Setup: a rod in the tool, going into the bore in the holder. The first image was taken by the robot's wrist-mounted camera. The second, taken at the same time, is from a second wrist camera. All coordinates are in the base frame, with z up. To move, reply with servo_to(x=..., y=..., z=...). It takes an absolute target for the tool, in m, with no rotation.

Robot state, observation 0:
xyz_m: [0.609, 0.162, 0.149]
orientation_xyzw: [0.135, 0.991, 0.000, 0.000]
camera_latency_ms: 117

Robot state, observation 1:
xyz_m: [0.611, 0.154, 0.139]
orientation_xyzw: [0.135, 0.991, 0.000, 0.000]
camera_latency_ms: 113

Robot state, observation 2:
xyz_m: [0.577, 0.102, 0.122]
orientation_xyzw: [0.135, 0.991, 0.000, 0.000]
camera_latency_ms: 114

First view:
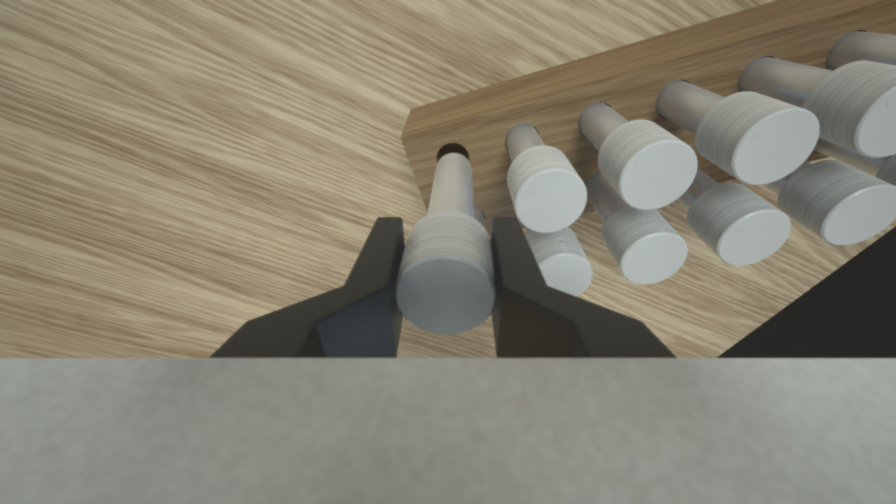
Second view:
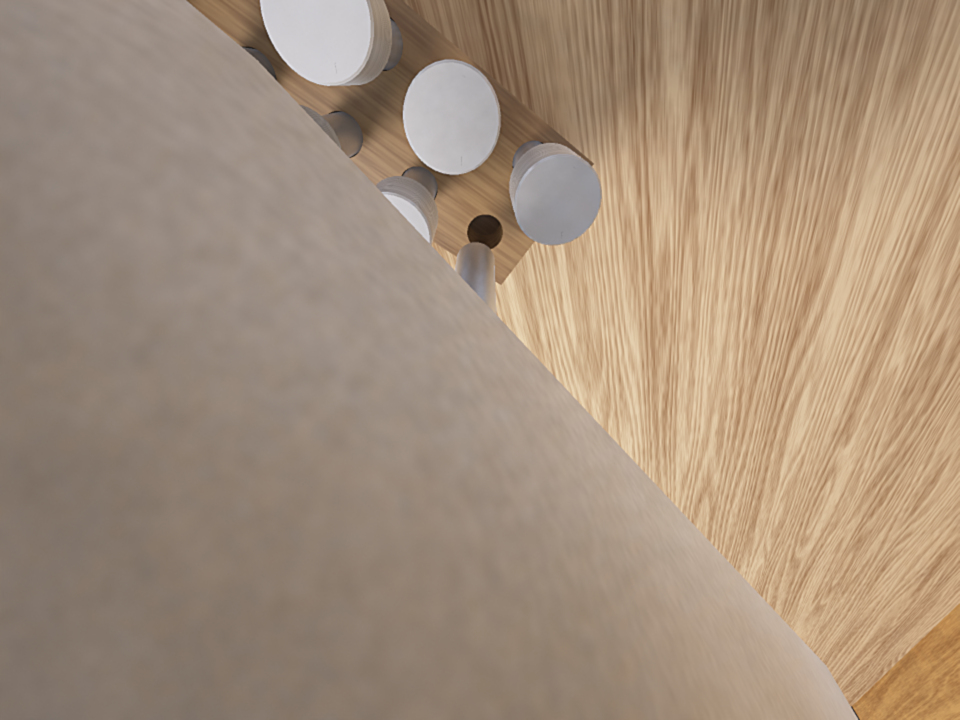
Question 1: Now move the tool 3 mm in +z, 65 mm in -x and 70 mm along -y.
servo_to(x=0.512, y=0.032, z=0.125)
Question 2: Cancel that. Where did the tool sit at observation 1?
[0.611, 0.154, 0.139]
